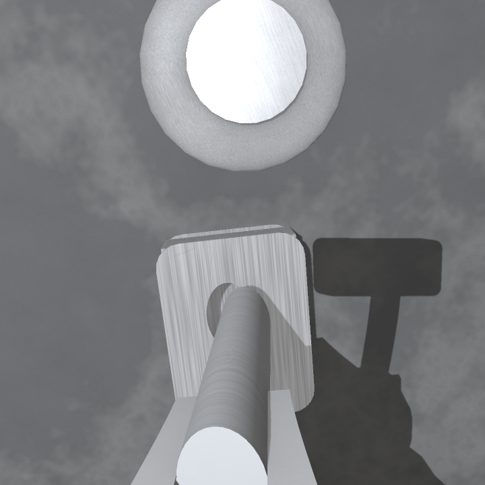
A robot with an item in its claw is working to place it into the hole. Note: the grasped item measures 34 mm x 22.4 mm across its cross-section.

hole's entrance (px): (229, 315)
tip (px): (246, 321)
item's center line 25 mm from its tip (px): (243, 344)
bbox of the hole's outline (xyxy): [206, 282, 252, 347]
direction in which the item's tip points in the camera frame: [0.07, -0.22, 0.97]
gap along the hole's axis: 12 mm
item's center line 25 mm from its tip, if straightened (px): (250, 344)
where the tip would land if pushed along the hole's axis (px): (244, 311)
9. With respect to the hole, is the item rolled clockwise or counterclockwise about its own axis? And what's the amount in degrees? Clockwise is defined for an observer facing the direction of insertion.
1° counterclockwise
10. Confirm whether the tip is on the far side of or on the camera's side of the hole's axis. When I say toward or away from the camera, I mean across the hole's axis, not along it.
camera's side
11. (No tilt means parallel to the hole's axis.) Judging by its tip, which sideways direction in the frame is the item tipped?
Right
